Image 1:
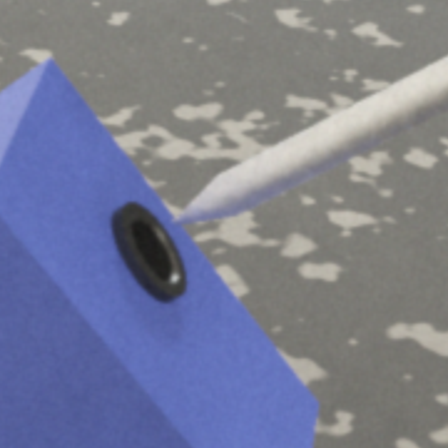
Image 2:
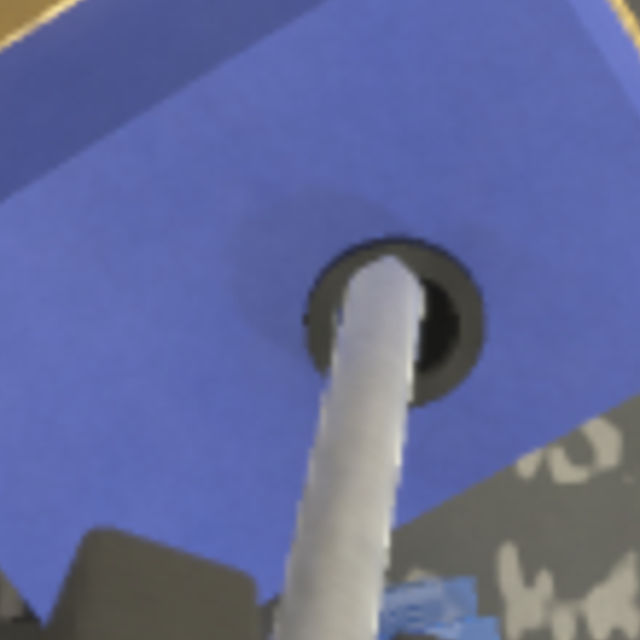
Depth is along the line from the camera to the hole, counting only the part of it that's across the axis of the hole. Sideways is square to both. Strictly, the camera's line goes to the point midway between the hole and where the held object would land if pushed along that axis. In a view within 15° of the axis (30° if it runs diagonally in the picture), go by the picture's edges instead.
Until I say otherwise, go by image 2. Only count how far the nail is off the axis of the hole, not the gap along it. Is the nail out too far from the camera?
No
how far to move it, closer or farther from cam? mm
farther, 7 mm
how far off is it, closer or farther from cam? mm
closer, 7 mm
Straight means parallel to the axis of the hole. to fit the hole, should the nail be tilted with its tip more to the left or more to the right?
left
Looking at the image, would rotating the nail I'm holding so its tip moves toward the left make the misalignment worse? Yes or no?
No
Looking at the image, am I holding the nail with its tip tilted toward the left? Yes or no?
No
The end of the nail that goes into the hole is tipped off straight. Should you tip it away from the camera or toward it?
toward
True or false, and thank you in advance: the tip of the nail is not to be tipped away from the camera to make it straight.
True
